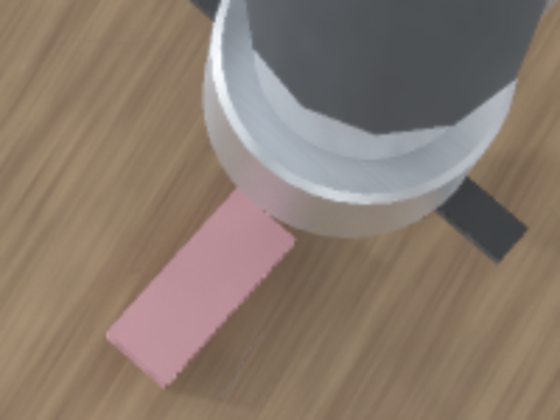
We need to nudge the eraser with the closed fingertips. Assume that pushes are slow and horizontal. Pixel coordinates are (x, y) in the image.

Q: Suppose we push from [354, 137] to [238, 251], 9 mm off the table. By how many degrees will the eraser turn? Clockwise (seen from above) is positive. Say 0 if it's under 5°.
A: 0
